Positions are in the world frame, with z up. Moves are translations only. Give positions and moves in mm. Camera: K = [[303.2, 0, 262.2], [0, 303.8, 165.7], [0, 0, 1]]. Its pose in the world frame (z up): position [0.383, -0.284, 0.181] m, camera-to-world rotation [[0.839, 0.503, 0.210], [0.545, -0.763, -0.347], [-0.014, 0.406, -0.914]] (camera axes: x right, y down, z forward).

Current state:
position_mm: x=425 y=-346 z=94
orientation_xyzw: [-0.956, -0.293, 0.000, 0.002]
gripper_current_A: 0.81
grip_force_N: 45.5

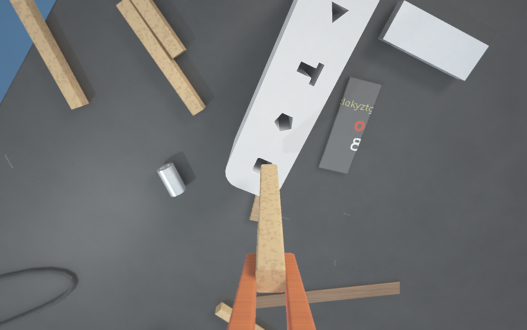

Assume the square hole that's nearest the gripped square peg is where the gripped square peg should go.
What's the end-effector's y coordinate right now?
-346 mm
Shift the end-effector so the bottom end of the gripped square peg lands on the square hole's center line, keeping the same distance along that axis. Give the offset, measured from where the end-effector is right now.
x=-2 y=-5 z=0
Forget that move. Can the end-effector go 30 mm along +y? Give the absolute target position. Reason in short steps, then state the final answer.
Now at x=425 y=-346 z=94
Move by x=0 y=30 z=0
x: 425 + 0 = 425
y: -346 + 30 = -316
z: 94 + 0 = 94
So: x=425 y=-316 z=94
